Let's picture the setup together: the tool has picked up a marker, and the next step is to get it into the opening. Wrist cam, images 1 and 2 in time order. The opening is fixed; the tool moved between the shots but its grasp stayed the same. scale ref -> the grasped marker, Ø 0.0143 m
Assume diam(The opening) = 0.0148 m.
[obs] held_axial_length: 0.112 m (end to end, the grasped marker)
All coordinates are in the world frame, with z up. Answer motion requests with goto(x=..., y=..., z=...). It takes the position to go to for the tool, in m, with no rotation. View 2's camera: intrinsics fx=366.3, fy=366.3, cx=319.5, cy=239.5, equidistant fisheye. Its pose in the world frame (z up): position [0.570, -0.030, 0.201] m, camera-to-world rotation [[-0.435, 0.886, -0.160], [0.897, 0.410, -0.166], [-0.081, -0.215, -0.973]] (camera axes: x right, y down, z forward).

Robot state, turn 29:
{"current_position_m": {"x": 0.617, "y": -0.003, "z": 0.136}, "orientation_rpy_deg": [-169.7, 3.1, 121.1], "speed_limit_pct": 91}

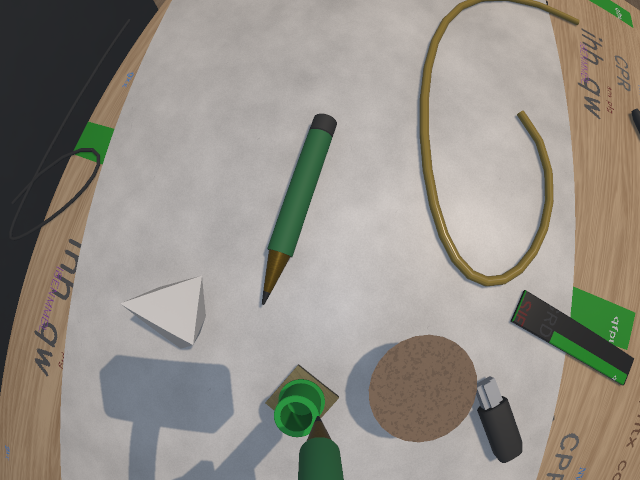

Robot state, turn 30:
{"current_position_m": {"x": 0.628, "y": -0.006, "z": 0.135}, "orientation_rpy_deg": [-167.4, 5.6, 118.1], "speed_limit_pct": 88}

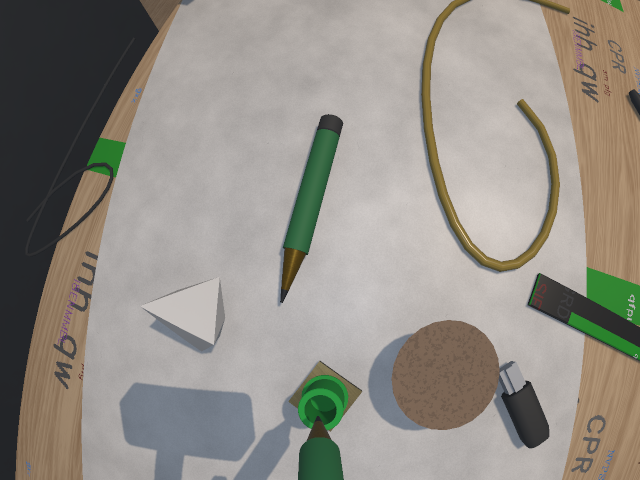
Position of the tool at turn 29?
{"x": 0.617, "y": -0.003, "z": 0.136}
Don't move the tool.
goto(x=0.628, y=-0.006, z=0.135)
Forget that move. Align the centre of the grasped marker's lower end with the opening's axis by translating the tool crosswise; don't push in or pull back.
goto(x=0.628, y=-0.006, z=0.135)
